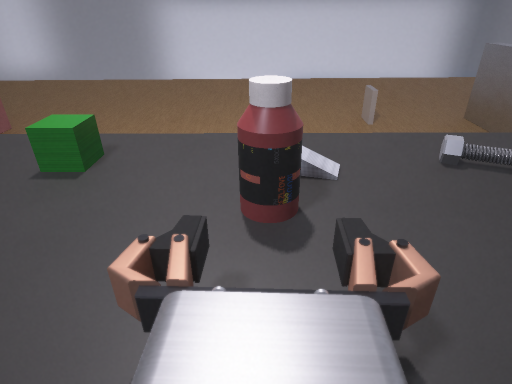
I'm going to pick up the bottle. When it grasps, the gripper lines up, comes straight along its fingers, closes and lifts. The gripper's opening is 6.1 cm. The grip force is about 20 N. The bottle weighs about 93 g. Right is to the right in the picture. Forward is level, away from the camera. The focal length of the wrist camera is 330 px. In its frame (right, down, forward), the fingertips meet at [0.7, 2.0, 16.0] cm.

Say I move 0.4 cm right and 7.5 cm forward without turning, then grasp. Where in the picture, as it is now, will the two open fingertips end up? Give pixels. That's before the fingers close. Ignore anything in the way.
[227, 167] and [316, 168]

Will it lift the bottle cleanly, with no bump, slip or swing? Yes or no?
No
